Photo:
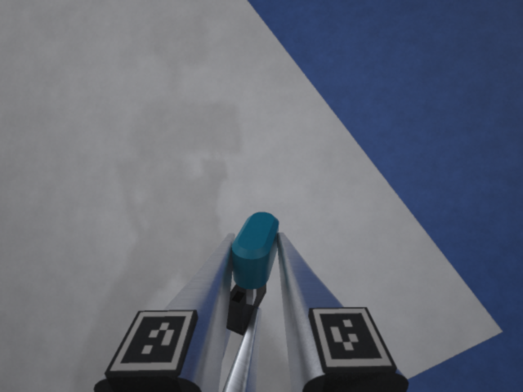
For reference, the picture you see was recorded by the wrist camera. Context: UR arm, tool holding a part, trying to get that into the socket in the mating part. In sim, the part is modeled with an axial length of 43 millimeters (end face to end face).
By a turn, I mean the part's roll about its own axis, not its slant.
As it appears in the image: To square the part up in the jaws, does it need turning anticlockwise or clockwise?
Anticlockwise
